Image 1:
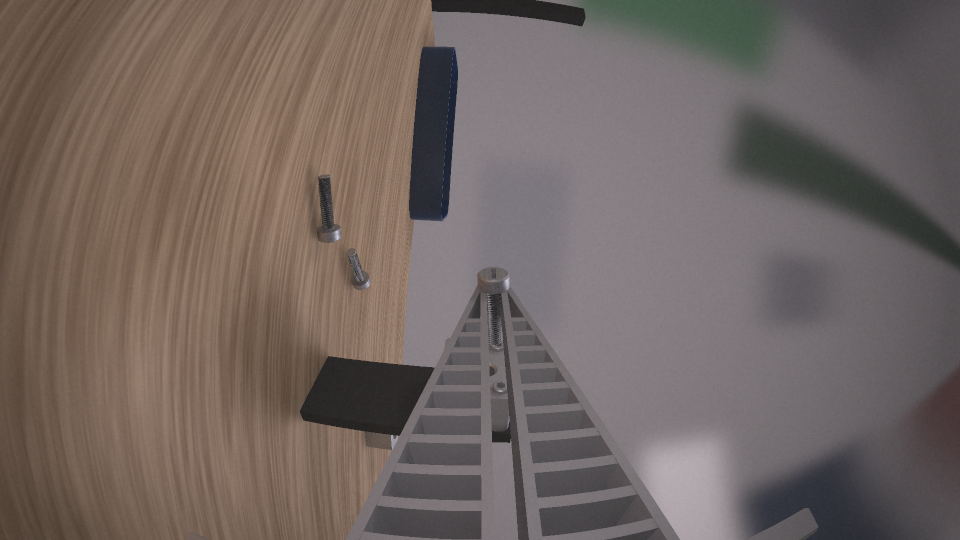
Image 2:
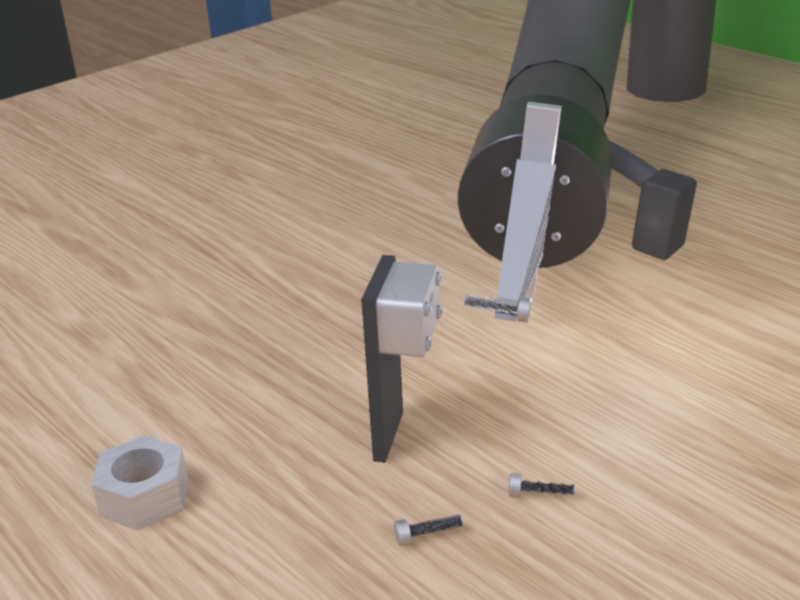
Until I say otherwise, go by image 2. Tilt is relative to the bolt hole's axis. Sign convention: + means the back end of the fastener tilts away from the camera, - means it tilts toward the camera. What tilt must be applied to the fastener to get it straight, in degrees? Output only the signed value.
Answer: -3

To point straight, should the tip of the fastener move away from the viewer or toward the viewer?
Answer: away

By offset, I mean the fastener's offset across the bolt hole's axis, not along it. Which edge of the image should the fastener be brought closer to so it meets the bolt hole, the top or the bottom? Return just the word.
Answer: bottom

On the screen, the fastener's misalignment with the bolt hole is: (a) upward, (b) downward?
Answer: (a) upward

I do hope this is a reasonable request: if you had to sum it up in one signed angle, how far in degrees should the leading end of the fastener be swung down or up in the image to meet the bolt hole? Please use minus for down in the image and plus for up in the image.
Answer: -4°
